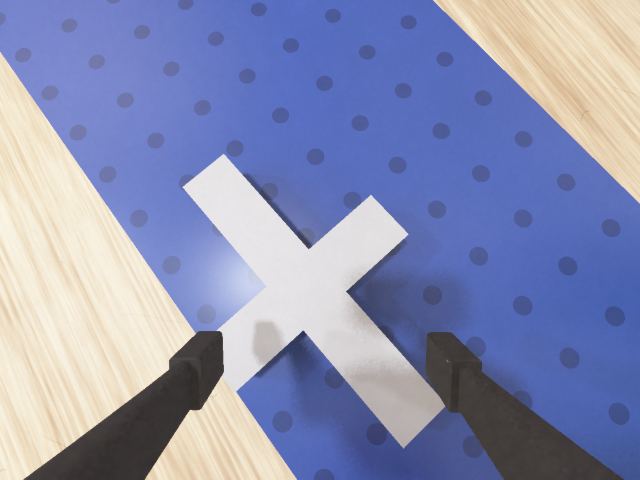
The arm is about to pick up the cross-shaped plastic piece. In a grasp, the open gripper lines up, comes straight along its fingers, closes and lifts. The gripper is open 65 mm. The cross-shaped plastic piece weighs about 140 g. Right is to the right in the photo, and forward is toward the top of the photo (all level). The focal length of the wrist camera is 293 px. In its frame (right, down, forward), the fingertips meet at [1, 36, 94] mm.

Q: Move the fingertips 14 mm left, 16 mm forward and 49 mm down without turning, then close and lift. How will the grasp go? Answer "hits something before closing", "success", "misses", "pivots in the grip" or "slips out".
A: hits something before closing
